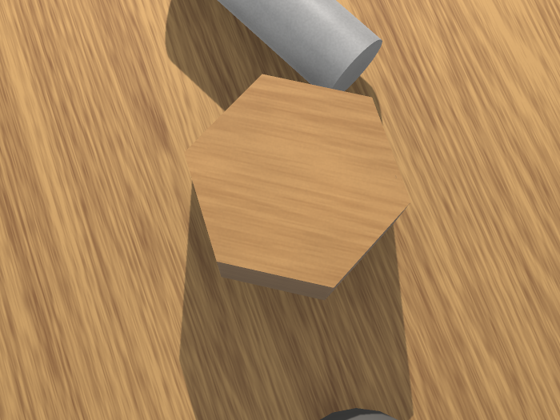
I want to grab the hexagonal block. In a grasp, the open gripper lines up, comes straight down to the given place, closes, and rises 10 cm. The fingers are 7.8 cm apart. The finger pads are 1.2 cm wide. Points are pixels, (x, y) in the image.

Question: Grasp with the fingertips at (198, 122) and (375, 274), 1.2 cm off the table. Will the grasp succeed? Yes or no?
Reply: Yes
